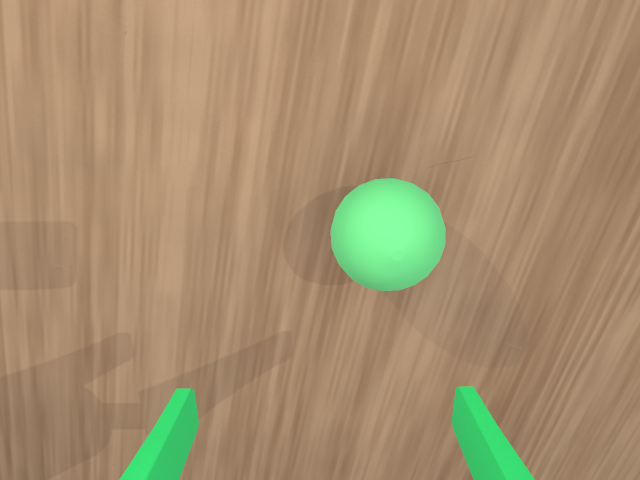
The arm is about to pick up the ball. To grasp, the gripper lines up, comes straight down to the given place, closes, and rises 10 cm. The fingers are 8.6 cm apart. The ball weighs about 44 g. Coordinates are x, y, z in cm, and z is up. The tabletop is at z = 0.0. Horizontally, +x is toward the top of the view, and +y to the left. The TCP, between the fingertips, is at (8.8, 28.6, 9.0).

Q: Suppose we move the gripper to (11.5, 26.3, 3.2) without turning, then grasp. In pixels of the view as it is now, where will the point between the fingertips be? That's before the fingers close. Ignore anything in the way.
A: (374, 263)

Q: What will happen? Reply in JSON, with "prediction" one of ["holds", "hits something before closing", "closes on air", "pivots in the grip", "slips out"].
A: {"prediction": "holds"}

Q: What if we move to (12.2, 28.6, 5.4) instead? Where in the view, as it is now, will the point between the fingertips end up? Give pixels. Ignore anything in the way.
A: (324, 268)

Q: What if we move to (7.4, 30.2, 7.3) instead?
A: (284, 399)
